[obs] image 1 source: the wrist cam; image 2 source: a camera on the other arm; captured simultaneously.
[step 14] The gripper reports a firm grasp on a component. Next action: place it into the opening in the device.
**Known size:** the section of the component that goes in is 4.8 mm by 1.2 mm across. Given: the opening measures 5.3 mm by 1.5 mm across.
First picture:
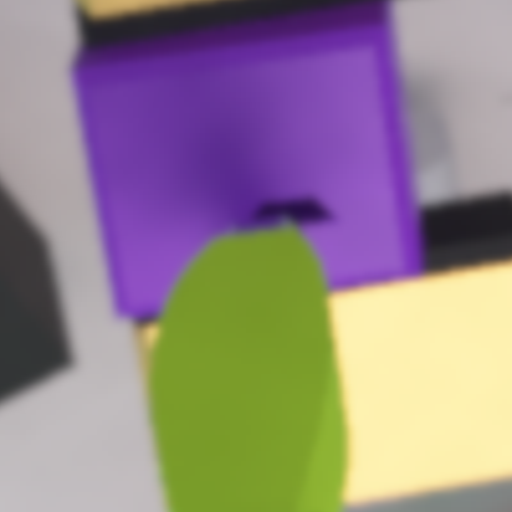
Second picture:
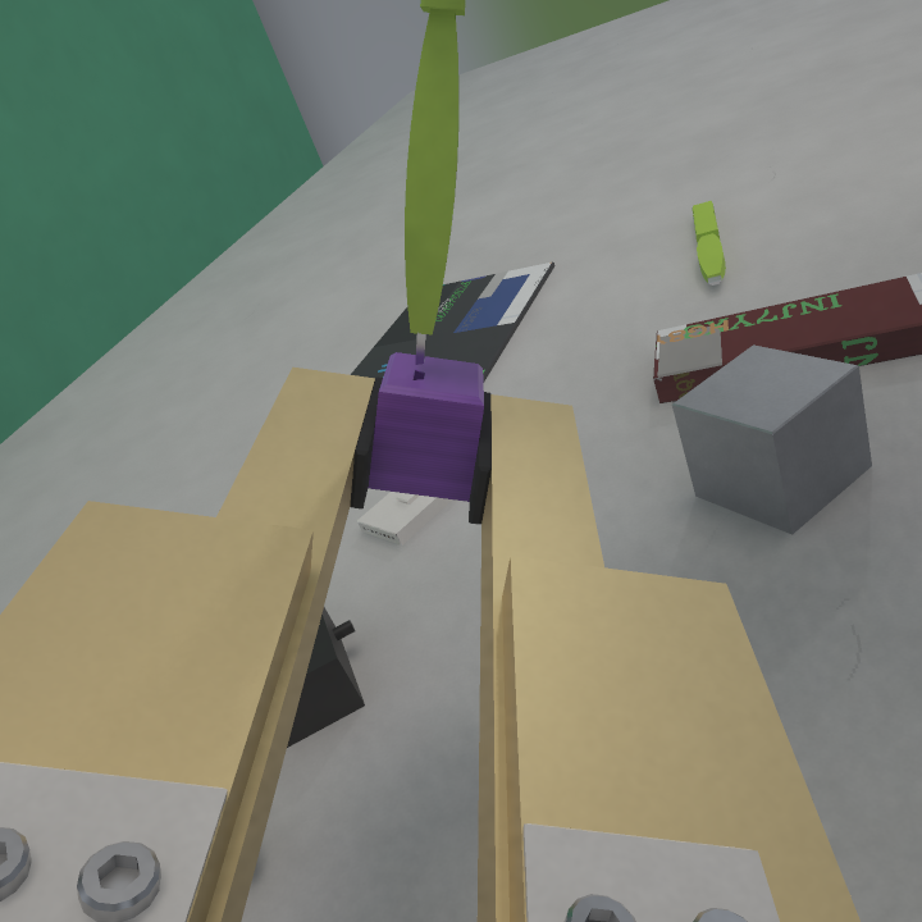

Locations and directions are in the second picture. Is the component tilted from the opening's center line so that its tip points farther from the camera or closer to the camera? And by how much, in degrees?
0°
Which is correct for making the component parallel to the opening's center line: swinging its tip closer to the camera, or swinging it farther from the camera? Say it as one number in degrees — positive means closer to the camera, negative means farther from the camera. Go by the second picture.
0
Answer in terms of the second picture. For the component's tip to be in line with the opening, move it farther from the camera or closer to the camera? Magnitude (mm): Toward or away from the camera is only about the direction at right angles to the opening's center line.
1.6 mm closer
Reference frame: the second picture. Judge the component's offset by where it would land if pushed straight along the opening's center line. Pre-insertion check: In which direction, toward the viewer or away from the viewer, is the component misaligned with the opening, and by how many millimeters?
Away from the viewer, 1.6 mm
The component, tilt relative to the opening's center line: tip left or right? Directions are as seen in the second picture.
right
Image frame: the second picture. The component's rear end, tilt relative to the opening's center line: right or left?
left
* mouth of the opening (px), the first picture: (288,213)
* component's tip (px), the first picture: (261,228)
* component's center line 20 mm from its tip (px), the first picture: (253,362)
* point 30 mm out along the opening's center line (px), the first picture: (272,388)
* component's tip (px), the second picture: (420,360)
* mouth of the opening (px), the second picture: (419,375)
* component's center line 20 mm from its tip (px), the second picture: (429,222)
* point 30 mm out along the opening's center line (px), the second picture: (446,162)
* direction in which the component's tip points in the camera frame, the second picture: [-0.08, 0.92, 0.39]
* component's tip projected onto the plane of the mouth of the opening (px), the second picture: (418,372)
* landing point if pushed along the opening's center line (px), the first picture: (262,219)
